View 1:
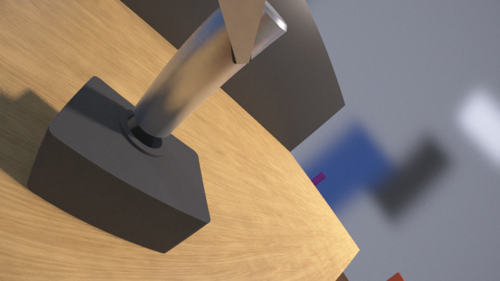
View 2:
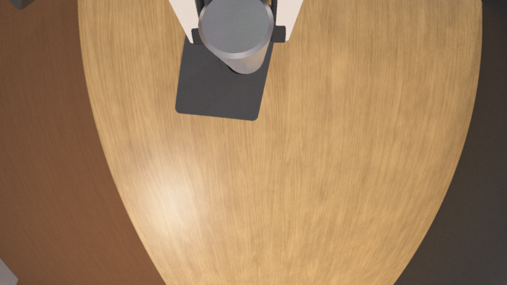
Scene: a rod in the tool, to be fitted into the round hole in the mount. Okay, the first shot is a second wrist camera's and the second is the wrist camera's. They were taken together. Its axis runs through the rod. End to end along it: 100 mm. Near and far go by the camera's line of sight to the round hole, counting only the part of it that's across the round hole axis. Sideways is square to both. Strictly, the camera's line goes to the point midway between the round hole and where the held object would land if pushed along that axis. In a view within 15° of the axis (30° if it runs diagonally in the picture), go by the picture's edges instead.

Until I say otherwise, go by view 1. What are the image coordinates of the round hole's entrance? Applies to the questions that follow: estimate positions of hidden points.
(145, 131)
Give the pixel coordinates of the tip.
(153, 119)
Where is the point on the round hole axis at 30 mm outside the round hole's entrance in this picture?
(173, 100)
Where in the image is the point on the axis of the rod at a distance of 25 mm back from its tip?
(173, 96)
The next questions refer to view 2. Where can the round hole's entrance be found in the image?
(242, 57)
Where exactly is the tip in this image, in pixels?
(245, 55)
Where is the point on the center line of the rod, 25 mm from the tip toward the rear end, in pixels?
(244, 51)
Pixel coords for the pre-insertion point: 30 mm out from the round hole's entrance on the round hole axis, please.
(252, 58)
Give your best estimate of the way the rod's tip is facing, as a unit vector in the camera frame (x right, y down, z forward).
[0.00, -0.24, 0.97]
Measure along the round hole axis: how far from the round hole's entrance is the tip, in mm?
11.4 mm
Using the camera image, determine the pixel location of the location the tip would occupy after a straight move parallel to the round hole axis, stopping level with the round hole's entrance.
(242, 55)
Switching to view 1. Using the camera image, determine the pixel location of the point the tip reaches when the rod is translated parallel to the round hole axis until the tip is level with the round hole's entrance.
(143, 130)
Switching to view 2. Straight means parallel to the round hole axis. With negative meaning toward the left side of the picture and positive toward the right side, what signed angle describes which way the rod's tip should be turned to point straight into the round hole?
-16.5°
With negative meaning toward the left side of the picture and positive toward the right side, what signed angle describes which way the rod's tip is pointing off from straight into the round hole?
+16.5°
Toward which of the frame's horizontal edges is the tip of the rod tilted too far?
Toward the bottom edge
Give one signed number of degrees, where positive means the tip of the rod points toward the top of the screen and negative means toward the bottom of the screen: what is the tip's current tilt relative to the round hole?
-10.5
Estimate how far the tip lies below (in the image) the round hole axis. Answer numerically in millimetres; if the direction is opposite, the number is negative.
-1.7
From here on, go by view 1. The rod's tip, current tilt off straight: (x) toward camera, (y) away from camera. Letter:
y
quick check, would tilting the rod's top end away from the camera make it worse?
no
